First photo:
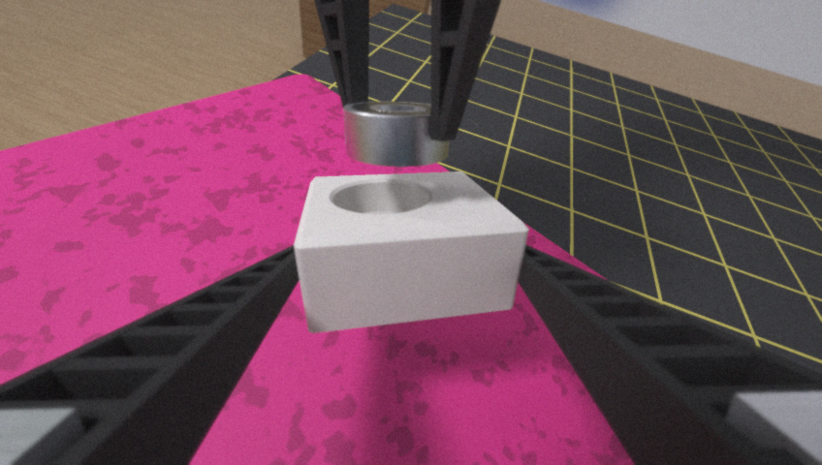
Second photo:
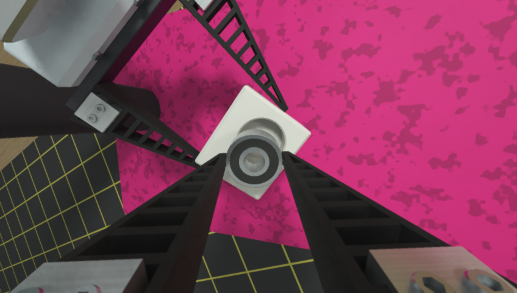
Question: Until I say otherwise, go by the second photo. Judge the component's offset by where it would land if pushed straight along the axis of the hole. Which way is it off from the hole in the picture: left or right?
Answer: Left

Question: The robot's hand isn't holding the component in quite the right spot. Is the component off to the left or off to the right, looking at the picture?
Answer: It's off to the left.

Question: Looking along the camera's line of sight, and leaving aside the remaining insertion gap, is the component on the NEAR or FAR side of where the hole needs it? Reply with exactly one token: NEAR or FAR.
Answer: FAR

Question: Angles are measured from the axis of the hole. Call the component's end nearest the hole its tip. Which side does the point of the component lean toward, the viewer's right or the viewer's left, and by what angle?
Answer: The viewer's right, 2°
